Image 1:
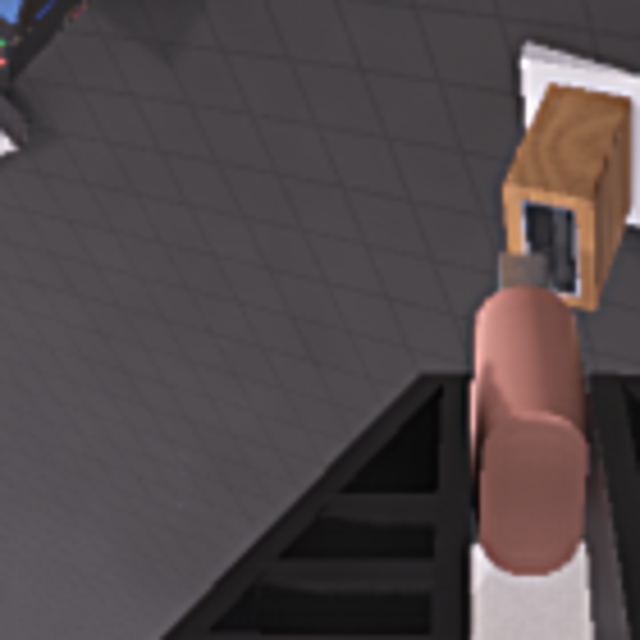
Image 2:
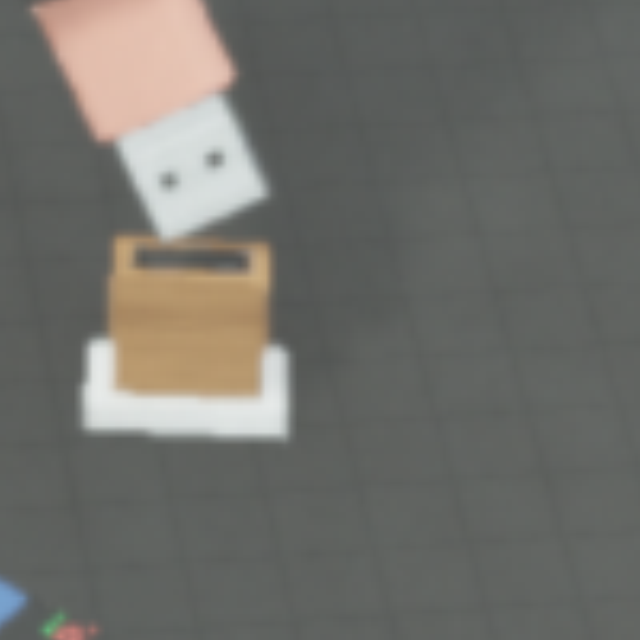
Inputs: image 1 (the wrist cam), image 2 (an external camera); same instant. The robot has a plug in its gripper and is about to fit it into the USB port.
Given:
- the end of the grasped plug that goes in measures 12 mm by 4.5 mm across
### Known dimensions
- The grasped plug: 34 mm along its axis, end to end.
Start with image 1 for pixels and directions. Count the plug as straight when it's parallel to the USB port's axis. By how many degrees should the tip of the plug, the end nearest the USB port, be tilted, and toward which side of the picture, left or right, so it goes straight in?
10° to the right

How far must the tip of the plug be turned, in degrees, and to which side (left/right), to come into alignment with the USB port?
10 degrees, right

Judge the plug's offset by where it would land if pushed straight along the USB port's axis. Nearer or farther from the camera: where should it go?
nearer

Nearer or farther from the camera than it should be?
farther

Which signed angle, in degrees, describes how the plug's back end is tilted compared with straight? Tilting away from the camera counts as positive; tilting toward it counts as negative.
-33°

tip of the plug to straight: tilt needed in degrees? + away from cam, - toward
-33°
